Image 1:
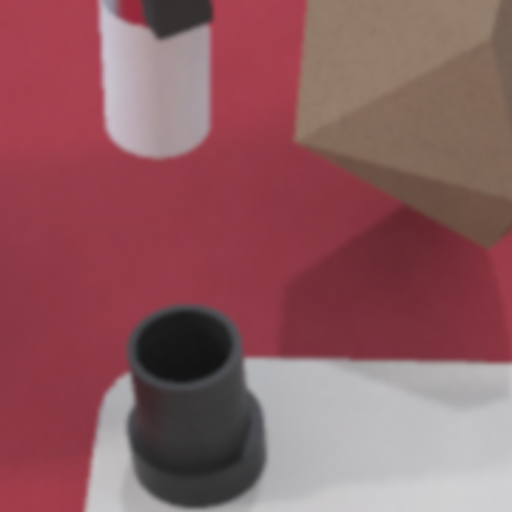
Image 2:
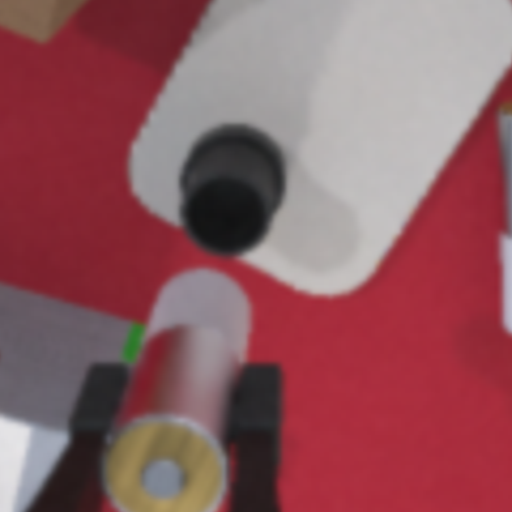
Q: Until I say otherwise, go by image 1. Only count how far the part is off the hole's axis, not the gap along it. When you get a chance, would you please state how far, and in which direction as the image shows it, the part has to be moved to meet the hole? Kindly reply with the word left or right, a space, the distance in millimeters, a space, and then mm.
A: left 0.8 mm
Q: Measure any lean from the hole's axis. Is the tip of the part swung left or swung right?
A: It's swung left.
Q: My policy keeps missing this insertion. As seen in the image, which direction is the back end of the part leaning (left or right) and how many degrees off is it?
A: Right, 5 degrees
